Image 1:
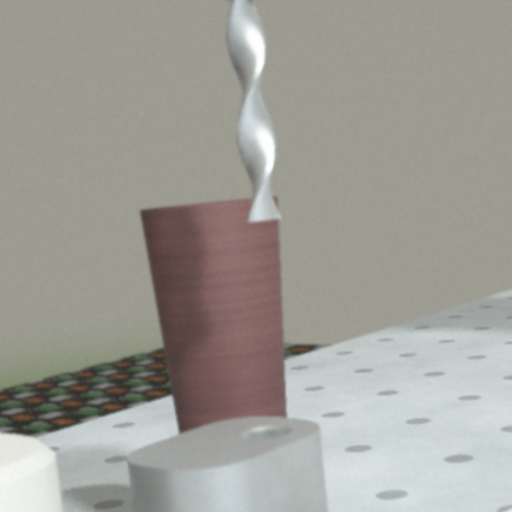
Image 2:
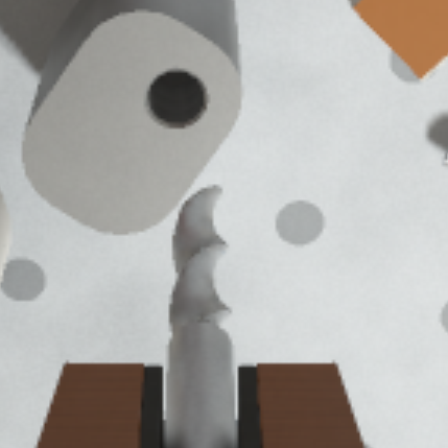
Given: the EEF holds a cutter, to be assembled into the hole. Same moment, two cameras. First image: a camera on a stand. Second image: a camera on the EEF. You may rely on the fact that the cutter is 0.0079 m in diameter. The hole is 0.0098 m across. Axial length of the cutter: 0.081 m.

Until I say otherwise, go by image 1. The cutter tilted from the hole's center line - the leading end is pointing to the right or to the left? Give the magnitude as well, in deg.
0°
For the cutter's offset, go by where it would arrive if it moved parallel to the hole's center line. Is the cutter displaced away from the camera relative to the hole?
No
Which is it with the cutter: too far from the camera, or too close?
Too close to the camera, 1.0 mm.
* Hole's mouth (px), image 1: (266, 432)
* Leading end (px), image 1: (264, 219)
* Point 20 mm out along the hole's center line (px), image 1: (256, 339)
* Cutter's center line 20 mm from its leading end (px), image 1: (254, 121)
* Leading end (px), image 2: (200, 203)
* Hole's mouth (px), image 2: (175, 98)
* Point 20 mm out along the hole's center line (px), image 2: (174, 140)
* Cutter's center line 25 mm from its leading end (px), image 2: (200, 277)
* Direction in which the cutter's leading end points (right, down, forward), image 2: [0.00, -0.25, 0.97]
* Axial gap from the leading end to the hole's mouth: 44.7 mm
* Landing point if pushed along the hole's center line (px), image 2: (200, 100)
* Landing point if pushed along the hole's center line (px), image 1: (285, 431)
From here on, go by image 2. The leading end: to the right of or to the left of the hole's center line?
Right
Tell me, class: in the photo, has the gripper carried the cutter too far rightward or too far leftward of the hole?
It has carried it too far rightward.
